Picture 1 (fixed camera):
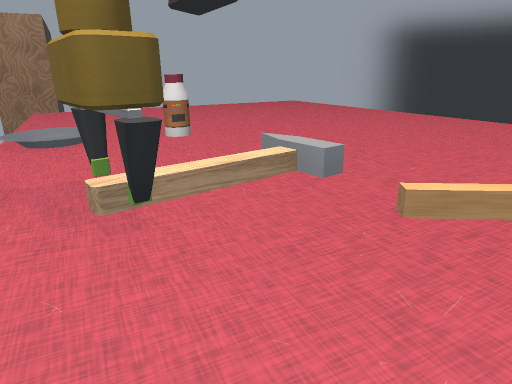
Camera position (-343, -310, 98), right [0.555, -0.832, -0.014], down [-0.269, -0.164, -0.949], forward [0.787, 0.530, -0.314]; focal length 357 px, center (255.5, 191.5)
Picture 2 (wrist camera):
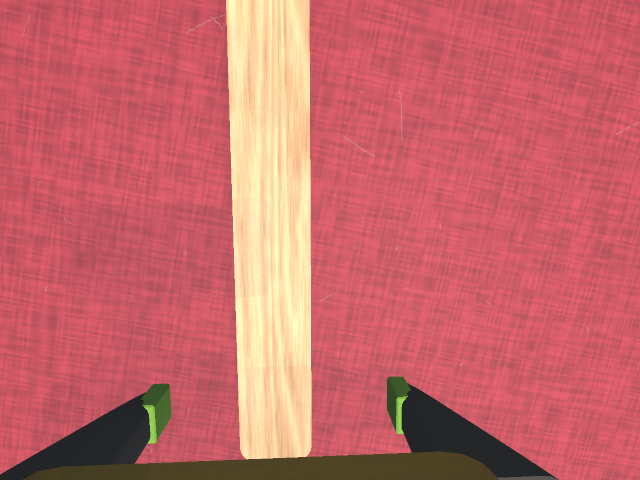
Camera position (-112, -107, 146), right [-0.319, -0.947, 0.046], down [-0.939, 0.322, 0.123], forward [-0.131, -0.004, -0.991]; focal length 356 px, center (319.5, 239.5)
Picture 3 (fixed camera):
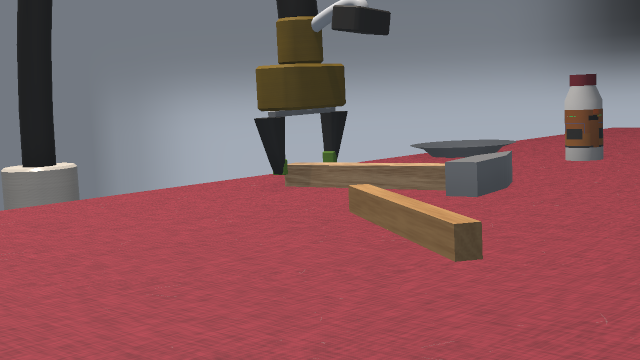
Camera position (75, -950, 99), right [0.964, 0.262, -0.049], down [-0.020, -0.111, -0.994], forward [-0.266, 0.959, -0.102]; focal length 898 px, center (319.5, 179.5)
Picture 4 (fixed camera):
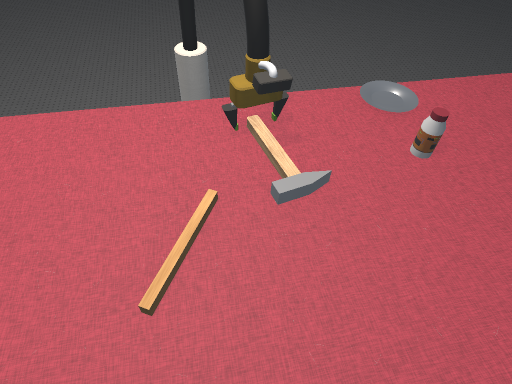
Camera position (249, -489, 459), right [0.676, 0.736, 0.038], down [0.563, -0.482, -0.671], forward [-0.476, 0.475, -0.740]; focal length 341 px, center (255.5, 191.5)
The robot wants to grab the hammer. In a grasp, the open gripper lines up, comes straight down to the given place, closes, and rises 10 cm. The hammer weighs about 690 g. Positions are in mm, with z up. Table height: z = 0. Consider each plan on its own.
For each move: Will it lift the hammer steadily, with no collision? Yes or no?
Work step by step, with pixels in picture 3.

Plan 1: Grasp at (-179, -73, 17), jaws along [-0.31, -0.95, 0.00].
Open fingertips: (285, 172) and (331, 164)
Their height above the table: 17 mm
Way in: clear.
The fingers overlap it by 5 mm from their tips.
Width at the pads: 26 mm
Once gripped, the pads press on it head-on.
Weight: about 690 g
Center of mass: (470, 173), 180 mm horizontally from the middle of where it's gripped
That's more twist than the pads can resist.
Answer: No

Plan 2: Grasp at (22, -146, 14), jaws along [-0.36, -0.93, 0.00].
Open fingertips: (484, 179) and (524, 169)
Their height above the table: 14 mm
Way in: a finger hits the hammer at (477, 162).
Answer: No
